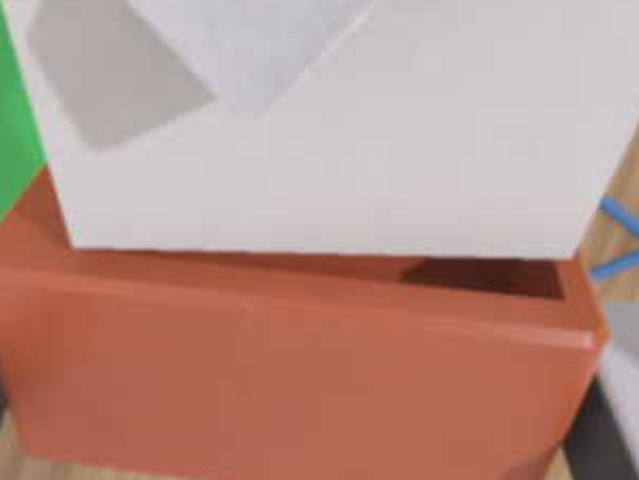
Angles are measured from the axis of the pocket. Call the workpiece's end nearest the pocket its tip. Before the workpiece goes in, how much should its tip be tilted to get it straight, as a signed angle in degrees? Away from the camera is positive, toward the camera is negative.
-11°
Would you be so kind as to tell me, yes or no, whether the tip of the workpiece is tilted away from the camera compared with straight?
Yes
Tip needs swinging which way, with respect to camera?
Toward the camera.
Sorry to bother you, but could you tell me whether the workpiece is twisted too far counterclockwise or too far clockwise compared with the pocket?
Counterclockwise
